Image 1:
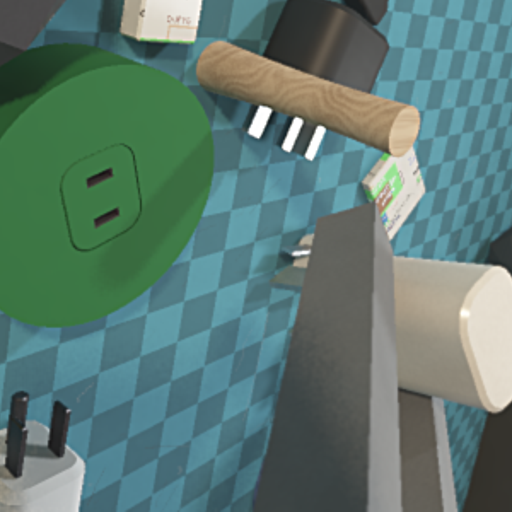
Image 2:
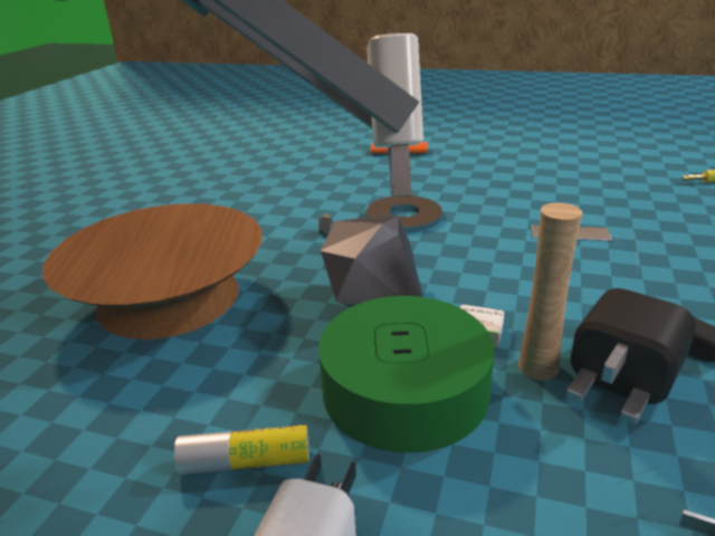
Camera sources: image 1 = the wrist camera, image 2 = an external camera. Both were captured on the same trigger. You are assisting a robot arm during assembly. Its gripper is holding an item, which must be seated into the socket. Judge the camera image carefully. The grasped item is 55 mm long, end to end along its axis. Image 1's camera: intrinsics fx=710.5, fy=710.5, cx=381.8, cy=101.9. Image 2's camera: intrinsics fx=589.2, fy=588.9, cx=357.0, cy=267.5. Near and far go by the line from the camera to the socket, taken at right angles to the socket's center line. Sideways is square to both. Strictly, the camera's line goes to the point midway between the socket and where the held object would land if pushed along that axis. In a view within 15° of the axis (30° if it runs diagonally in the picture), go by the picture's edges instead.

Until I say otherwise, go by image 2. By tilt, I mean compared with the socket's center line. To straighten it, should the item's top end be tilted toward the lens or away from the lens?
Toward the lens, 21.2 degrees.
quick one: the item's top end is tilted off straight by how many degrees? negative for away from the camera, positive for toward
-21.2°
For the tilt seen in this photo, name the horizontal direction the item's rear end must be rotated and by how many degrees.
Right, 3.3°
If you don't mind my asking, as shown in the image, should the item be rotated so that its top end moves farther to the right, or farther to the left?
Its top end should move 3.3° farther to the right.
